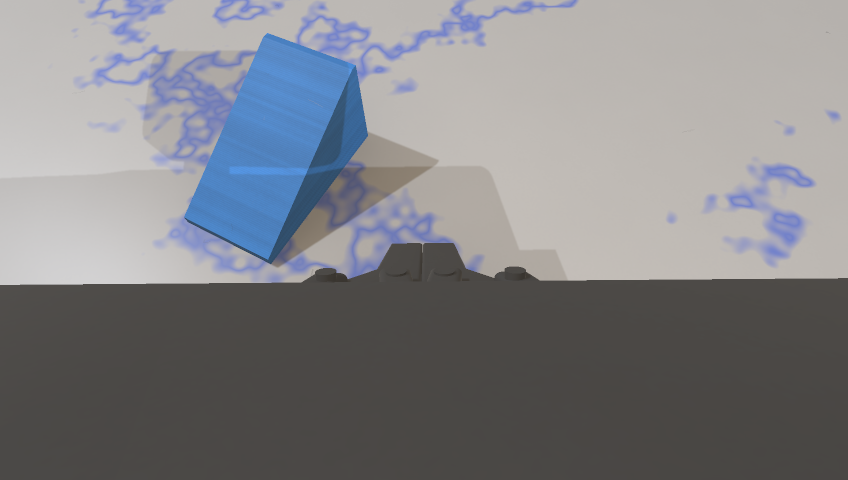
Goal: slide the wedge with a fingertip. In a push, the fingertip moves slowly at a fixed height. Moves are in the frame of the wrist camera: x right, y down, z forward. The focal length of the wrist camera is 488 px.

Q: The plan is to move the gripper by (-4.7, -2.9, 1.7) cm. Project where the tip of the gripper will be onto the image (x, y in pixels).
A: (273, 171)

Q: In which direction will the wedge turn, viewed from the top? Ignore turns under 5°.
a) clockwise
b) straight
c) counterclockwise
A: a

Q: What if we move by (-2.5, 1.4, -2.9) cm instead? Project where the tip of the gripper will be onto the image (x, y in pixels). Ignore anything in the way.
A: (309, 337)

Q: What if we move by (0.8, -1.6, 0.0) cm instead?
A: (451, 209)
